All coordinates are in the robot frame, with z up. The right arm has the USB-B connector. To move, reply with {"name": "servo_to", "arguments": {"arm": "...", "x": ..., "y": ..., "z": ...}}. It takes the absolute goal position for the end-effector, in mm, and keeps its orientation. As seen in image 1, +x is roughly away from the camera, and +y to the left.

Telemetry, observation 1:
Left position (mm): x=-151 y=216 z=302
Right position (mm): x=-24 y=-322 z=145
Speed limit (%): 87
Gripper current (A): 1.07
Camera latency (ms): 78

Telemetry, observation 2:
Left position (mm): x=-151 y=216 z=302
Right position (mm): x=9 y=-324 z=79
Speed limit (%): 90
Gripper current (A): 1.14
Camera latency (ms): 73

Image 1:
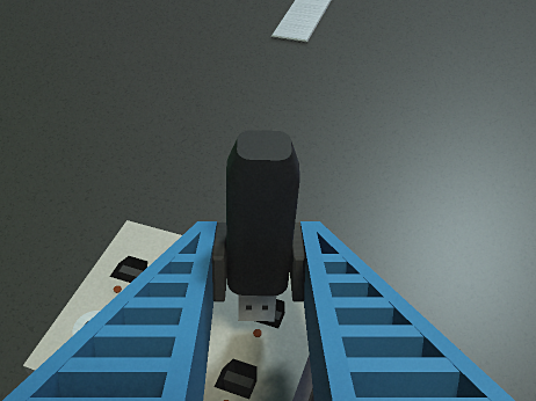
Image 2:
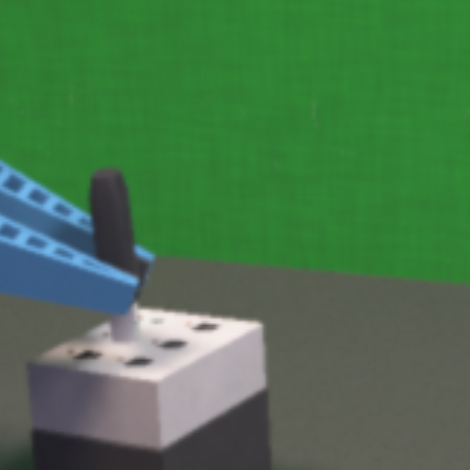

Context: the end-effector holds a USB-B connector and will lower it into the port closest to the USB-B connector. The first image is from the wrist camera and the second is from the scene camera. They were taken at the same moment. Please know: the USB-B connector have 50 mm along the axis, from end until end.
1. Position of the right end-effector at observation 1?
x=-24 y=-322 z=145

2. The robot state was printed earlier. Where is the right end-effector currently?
x=9 y=-324 z=79

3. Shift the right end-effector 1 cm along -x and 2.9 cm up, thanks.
{"name": "servo_to", "arguments": {"arm": "right", "x": -1, "y": -324, "z": 108}}

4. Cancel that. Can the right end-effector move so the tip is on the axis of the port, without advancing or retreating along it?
{"name": "servo_to", "arguments": {"arm": "right", "x": 13, "y": -326, "z": 79}}

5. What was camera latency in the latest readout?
73 ms
